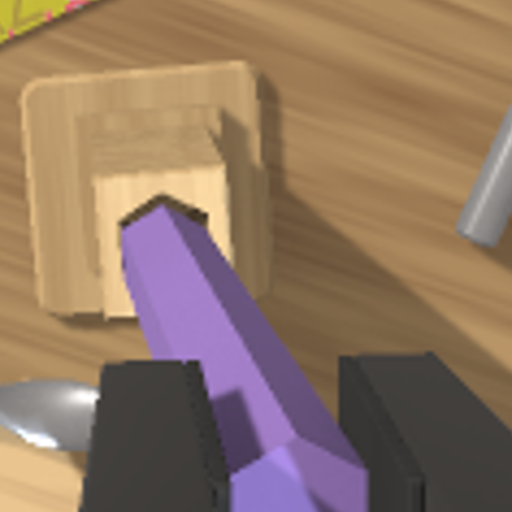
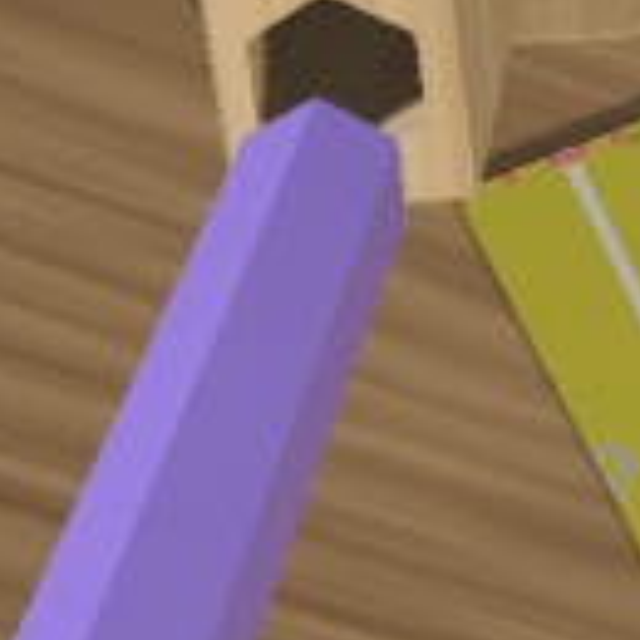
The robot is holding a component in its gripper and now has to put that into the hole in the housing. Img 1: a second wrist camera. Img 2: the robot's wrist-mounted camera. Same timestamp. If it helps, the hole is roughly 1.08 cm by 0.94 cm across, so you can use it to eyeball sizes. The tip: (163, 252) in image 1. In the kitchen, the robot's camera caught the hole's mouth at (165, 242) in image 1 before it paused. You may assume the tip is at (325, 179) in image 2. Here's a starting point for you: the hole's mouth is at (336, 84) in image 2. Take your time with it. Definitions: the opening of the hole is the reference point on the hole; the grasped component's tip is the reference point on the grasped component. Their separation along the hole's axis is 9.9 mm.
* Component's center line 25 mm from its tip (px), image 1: (191, 307)
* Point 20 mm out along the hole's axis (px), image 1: (174, 283)
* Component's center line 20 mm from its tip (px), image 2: (251, 360)
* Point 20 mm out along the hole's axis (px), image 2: (287, 247)
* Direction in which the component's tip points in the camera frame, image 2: [0.05, -0.55, 0.83]
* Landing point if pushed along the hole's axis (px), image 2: (348, 101)
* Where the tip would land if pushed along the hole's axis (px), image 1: (159, 233)
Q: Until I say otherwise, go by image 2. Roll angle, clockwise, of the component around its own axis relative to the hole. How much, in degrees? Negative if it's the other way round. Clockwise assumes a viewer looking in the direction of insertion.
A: 3
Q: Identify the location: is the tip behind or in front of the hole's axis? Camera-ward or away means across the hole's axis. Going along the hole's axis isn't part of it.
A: Behind
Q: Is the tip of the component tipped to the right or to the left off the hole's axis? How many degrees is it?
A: 3° right
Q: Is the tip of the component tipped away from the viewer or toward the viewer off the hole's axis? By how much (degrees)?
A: 1° toward
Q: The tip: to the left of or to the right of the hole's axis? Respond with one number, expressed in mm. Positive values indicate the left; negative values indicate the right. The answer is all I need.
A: -0.8
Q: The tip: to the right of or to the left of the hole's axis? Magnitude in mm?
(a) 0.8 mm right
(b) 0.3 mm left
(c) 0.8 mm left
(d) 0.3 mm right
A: a
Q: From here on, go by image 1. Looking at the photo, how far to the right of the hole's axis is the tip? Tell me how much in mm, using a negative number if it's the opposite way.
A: -0.6
